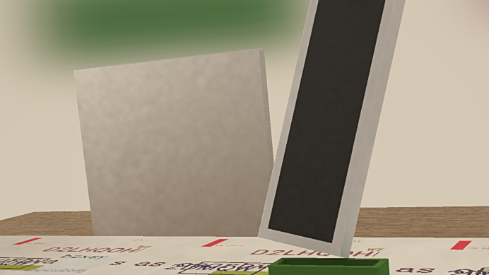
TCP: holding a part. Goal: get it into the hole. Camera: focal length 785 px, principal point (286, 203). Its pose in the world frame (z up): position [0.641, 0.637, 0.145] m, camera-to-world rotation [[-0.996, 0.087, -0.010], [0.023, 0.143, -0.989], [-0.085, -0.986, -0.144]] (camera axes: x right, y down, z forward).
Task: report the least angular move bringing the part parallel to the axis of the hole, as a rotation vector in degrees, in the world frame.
[-9, 18, 0]
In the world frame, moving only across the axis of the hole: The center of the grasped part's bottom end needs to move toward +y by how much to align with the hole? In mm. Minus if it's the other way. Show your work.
Move to the right ≈ 11.0 mm, along [-1.00, 0.04, 0.00]
Move further from the camera ≈ -12.4 mm, along [-0.04, -1.00, 0.00]
y: 11.0 × 0.04 + -12.4 × -1.0 = 12.8 mm
Answer: 12.8
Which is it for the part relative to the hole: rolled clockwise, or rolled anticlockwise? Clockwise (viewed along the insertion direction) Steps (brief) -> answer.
Across its lower end, its midline runs from (262, 237) to (344, 257)
Matched to the hole, that would run from (258, 237) to (347, 258)
So it's rolled about 9° clockwise
Answer: Clockwise
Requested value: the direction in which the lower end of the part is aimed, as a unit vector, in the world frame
[0.30, 0.16, -0.94]
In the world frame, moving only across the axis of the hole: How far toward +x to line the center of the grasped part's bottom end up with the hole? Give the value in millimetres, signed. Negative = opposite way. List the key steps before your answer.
Move to the right ≈ 11.0 mm, along [-1.00, 0.04, 0.00]
Move further from the camera ≈ -12.4 mm, along [-0.04, -1.00, 0.00]
x: 11.0 × -1.0 + -12.4 × -0.04 = -10.5 mm
Answer: -10.5
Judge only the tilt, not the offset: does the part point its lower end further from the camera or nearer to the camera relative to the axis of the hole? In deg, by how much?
Nearer, 10°
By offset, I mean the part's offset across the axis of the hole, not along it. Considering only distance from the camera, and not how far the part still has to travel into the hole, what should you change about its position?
Move it closer to the camera
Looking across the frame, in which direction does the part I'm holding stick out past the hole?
To the left.
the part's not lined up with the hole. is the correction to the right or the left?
to the right
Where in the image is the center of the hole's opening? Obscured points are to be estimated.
(327, 262)
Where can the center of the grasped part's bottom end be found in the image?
(302, 247)
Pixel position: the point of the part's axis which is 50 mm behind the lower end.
(325, 142)
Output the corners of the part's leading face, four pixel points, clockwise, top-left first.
(256, 236), (268, 238), (350, 258), (339, 256)
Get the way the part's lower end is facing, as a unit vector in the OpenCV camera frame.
[-0.22, 0.98, -0.02]
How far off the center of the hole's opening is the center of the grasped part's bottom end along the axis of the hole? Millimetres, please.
5.2 mm
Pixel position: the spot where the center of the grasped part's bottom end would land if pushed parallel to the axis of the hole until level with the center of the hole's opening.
(303, 258)
